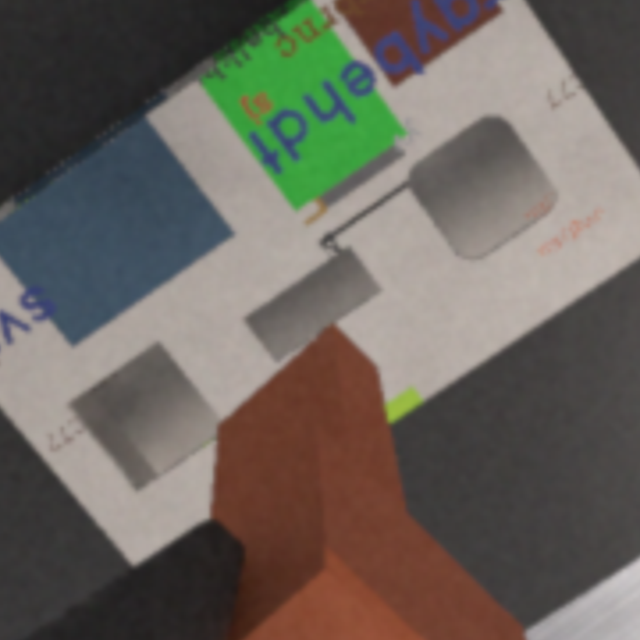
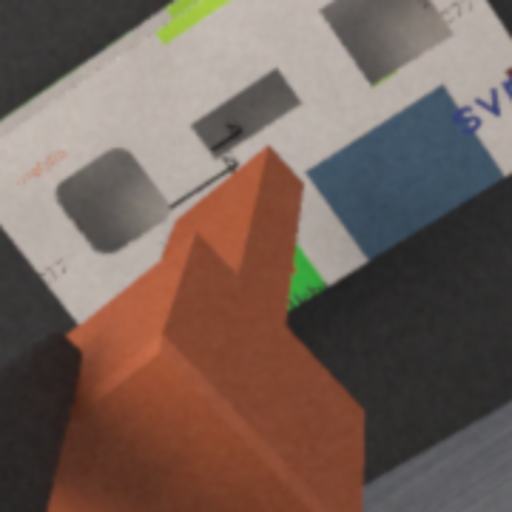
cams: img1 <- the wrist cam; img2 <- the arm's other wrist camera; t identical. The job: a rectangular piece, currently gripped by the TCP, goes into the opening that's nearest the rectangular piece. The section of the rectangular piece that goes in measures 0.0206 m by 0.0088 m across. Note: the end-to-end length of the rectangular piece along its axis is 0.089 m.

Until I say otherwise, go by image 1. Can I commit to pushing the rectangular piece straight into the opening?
Not yet. Tilt the rectangular piece's tail end 3° left, pivoting on its tip. Turn it 7° clockwise, as seen from its tail end. Move the rectangular piece 1.6 mm away from the camera. Then guide it straight in.
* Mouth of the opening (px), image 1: [312, 304]
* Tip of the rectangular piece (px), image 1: [298, 396]
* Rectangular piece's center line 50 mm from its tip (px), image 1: [305, 566]
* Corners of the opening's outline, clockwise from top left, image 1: [241, 319], [349, 245], [383, 290], [276, 363]
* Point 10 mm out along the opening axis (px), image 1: [310, 324]
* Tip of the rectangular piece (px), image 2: [239, 202]
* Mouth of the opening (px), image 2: [246, 115]
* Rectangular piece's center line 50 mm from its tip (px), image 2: [201, 342]
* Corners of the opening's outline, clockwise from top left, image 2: [189, 125], [277, 67], [303, 104], [215, 161]
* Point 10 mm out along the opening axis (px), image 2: [244, 129]
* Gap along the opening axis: 44.9 mm
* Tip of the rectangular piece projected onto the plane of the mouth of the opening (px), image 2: [247, 123]
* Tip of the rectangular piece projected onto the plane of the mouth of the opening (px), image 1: [310, 295]
